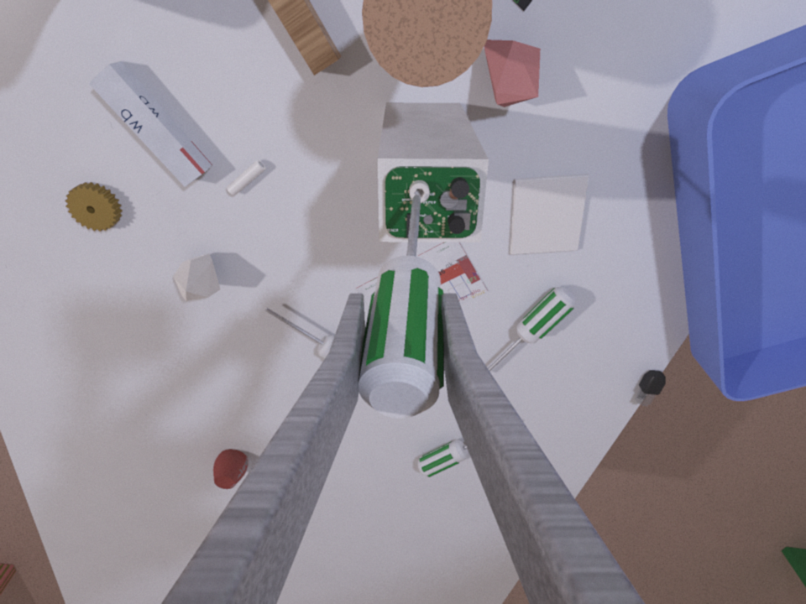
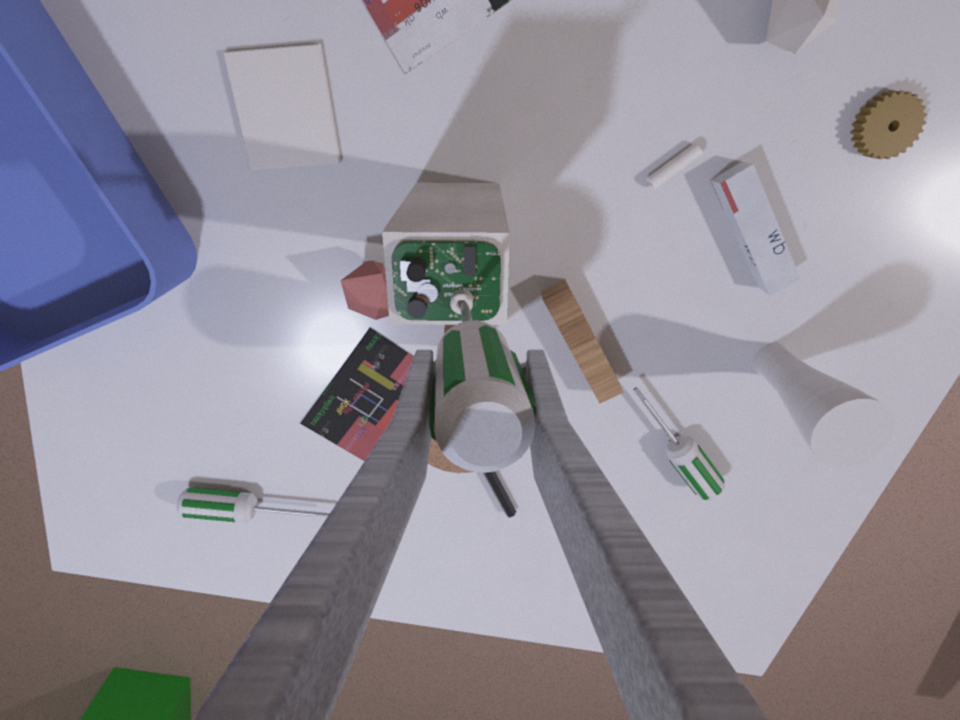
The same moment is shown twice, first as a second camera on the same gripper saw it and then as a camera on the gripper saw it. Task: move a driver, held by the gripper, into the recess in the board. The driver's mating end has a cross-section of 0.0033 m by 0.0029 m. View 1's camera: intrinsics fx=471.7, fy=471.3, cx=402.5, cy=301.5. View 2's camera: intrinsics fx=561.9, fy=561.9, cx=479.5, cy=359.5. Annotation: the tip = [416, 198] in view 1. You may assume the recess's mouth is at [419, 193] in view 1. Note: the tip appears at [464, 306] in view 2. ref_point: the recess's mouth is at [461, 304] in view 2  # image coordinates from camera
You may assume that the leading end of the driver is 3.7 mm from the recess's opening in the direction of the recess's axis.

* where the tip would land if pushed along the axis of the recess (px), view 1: [416, 195]
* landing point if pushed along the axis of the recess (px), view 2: [464, 302]
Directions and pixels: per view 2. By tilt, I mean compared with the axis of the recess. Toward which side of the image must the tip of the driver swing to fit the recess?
Right
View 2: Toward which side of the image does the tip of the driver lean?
Left
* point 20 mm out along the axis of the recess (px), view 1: [421, 209]
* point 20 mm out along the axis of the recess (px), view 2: [459, 328]
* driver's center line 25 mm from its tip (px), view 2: [467, 325]
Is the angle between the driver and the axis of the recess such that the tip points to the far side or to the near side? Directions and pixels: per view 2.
far side
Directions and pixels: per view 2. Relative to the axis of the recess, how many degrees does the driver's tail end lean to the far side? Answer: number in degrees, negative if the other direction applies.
-11
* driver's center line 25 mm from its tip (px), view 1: [413, 231]
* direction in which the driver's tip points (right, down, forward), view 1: [0.07, -0.64, 0.77]
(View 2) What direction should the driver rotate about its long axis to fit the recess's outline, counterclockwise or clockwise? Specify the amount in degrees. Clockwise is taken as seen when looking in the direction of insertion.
Hard to tell from this view: probably between 11 degrees clockwise and 18 degrees counterclockwise. I'd look again from closer, or from another side.
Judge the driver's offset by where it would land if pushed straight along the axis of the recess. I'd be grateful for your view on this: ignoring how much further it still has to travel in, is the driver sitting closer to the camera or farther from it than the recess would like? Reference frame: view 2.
closer
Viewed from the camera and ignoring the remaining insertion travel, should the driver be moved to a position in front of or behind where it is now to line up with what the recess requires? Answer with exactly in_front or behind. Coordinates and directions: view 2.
behind
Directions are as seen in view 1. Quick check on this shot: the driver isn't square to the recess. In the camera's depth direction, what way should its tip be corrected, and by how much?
Away from the camera, 10°
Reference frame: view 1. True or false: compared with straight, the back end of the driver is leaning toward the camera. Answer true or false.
false
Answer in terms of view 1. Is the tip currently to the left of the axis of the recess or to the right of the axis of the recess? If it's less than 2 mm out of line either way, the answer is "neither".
neither
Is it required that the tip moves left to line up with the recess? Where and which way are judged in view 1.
no
